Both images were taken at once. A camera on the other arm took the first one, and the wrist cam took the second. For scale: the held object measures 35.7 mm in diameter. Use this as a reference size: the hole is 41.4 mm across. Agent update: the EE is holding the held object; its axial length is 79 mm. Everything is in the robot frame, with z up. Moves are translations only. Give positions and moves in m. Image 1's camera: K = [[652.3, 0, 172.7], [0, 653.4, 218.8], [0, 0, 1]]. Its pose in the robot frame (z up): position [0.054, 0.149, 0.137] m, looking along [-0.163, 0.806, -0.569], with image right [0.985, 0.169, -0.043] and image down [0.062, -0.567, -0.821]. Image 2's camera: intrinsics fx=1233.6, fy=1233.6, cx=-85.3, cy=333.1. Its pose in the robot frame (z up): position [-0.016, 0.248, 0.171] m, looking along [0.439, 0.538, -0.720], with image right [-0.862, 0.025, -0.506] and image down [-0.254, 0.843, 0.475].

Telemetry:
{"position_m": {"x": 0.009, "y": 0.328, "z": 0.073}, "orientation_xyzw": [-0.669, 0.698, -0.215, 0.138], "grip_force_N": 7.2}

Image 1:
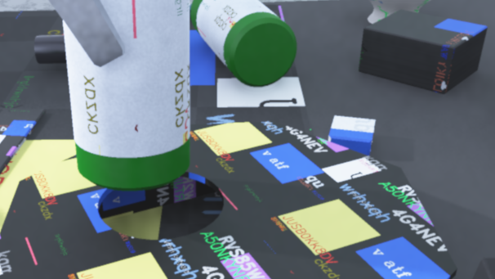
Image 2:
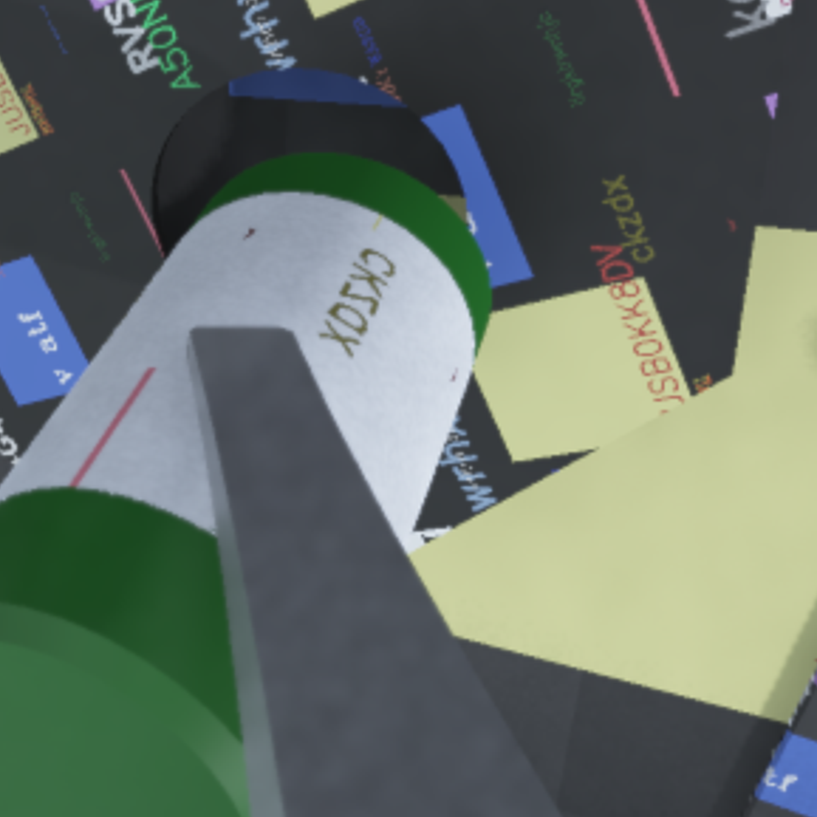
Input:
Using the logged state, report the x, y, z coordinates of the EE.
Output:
{"x": 0.009, "y": 0.328, "z": 0.073}
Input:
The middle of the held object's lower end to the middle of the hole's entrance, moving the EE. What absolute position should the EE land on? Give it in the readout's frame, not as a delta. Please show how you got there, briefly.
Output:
Now at {"x": 0.009, "y": 0.328, "z": 0.073}
Move by {"x": 0.008, "y": 0.000, "z": -0.012}
x: 0.009 + 0.008 = 0.017
y: 0.328 + 0.000 = 0.328
z: 0.073 - 0.012 = 0.061
=> {"x": 0.017, "y": 0.328, "z": 0.061}
